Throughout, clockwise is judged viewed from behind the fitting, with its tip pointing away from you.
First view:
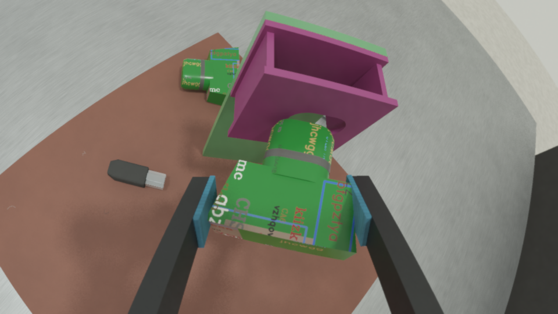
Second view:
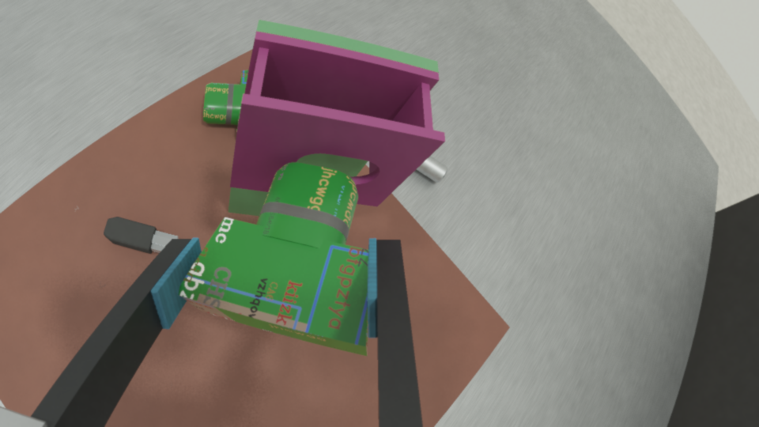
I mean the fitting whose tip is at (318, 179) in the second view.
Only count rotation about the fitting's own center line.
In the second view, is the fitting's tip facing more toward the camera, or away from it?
away
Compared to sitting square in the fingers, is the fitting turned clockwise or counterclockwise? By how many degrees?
clockwise, 1°
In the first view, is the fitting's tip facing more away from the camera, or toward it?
away
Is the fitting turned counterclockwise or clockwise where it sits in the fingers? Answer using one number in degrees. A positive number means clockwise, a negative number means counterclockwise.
1
